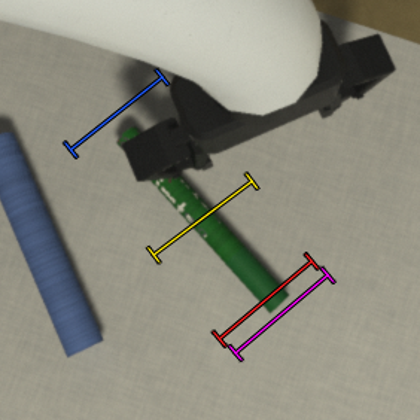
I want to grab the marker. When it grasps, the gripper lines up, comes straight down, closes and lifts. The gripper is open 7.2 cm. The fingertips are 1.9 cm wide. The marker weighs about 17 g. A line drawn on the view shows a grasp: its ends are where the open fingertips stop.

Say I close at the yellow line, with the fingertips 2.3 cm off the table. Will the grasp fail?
Yes
